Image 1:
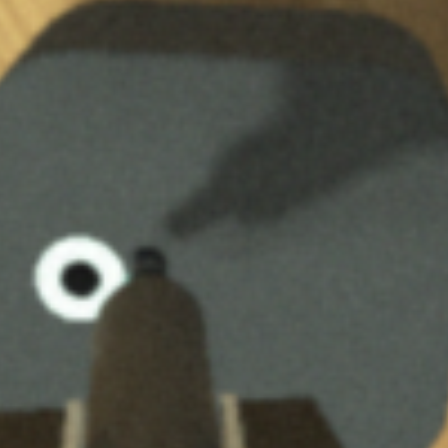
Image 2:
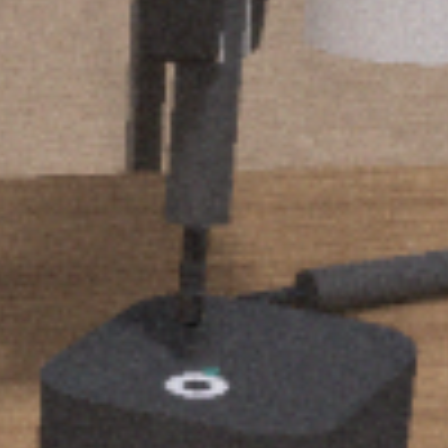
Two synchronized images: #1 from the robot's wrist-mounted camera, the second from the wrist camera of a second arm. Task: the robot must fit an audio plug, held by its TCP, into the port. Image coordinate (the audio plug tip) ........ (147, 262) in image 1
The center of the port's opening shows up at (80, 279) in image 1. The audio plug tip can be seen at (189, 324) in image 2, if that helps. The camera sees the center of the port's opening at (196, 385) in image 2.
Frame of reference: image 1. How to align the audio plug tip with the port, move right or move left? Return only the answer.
left

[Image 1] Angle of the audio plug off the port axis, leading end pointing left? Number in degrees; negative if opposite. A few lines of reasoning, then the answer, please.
Leading end at (147, 262)
30 mm back along its center line: (152, 426)
If it were straight, that would be at (100, 436)
The difference has a component of 46.1 px right
At about 14.99 px/mm, that's 46.1 / 14.99 = 3.1 mm
Its back end leans asin(3.1 / 30) = 6° that way, so its leading end points left
Answer: 6

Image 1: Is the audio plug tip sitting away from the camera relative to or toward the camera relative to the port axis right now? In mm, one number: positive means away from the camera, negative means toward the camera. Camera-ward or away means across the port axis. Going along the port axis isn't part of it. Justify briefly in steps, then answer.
Image 1: leading end at (147, 262), port at (80, 279)
Image 2: leading end at (189, 324), port at (196, 385)
Let g be the gap along the axis, d the offset away from image 1's camera, and s the offset to the right in image 1
s ≈ 5.3 mm
In image 1 it looks -3.4 mm out along the axis: 0.42 g + 0.91 d - 0.05 s = -3.4
In image 2 it looks 8.2 mm out along the axis: 0.93 g - 0.23 d + 0.28 s = 8.2
Solving: g = 5.7 mm, d = -6.1 mm
Answer: -6.1

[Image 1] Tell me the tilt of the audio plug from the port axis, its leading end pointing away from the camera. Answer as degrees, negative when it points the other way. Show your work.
Leading end at (147, 262)
30 mm back along its center line: (152, 426)
If it were straight, that would be at (100, 436)
The difference has a component of 22.6 px toward the camera
At about 13.46 px/mm, that's 22.6 / 13.46 = 1.7 mm
Its back end leans asin(1.7 / 30) = 3° that way, so its leading end points away from the camera
Answer: 3
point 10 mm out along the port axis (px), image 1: (62, 325)
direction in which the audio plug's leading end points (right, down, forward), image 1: [-0.10, -0.24, 0.97]
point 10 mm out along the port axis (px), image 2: (200, 314)
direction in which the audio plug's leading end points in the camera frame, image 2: [-0.03, 0.95, 0.32]
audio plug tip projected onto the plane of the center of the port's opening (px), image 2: (186, 364)
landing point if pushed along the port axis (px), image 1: (153, 238)
